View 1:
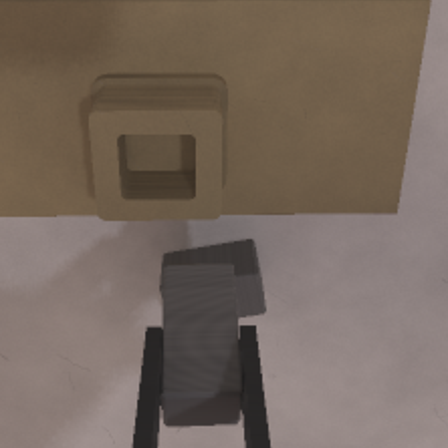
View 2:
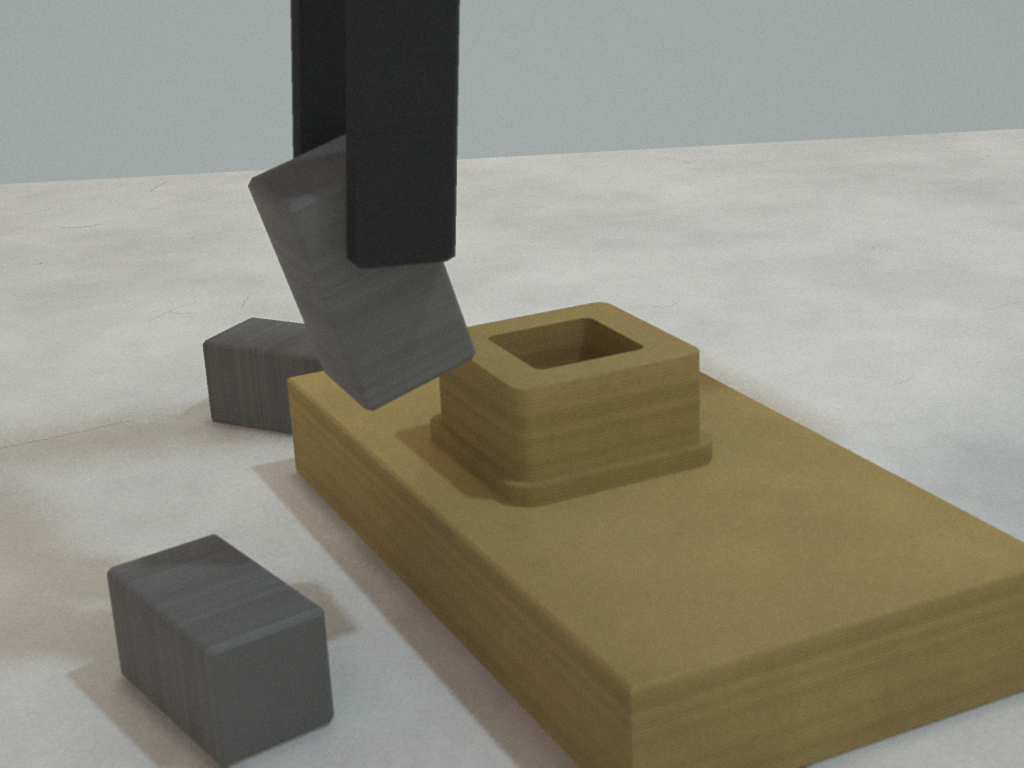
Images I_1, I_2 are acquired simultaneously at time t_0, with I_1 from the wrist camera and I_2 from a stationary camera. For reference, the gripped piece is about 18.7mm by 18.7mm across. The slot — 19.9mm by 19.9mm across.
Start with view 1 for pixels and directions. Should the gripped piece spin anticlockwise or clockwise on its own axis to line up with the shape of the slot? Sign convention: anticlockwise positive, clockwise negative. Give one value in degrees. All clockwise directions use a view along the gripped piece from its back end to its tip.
0.1
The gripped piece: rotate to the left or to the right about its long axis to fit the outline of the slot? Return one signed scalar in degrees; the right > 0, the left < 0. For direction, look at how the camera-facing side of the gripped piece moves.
-0.1
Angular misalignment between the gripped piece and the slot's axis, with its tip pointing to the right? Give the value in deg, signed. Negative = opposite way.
-2.5
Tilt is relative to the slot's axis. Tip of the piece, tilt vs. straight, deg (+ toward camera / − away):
16.7°
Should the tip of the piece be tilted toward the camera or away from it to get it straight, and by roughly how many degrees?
Away from the camera, 16.7°
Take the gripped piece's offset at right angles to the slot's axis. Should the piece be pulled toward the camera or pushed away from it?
pulled
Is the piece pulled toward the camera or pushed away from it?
pushed
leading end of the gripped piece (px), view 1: [198, 280]
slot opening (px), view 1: [157, 168]
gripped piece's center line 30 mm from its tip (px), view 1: [201, 395]
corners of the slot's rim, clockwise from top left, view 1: [116, 134], [195, 134], [196, 199], [121, 200]
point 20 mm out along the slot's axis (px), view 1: [151, 215]
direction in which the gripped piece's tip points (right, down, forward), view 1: [-0.04, -0.65, 0.76]
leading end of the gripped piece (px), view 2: [400, 367]
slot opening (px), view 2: [564, 342]
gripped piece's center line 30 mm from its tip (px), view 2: [331, 189]
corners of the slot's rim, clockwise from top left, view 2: [484, 337], [588, 316], [647, 348], [538, 370]
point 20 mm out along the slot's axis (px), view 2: [560, 224]
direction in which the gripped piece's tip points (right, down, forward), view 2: [0.29, 0.84, 0.47]
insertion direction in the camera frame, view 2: [0.05, 0.94, 0.34]
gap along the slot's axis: 5.3 mm
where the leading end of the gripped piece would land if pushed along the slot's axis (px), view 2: [403, 400]
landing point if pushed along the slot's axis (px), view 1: [198, 267]
